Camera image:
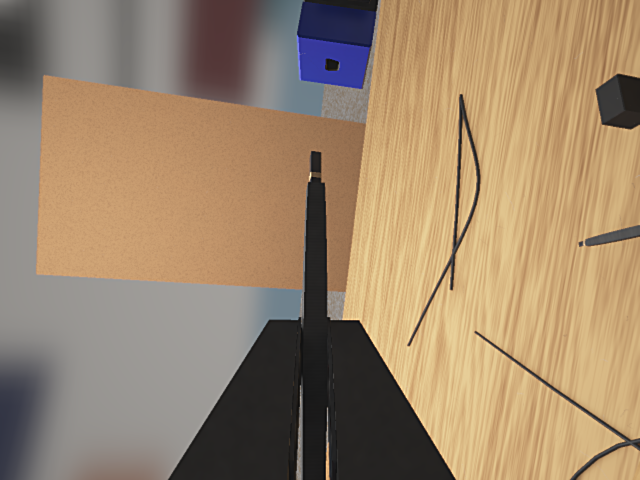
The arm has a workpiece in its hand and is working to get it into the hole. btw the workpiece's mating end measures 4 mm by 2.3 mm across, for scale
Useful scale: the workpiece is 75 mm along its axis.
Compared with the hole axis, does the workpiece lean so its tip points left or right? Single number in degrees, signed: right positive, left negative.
-8
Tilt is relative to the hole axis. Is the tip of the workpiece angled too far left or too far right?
Too far left
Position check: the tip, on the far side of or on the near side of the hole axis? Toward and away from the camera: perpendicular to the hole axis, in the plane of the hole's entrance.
near side
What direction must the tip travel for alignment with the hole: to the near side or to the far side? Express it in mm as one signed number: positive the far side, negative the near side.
1.5
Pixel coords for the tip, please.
(315, 154)
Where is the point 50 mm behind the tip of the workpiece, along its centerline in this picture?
(313, 401)
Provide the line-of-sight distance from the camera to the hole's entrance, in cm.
10.6 cm
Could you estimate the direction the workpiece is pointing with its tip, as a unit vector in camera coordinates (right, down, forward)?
[0.01, -0.98, 0.18]
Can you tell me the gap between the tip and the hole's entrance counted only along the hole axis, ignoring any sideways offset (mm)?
22.1 mm
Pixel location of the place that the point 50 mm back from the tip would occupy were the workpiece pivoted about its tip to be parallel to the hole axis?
(276, 397)
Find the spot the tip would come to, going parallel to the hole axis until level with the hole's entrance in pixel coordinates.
(330, 61)
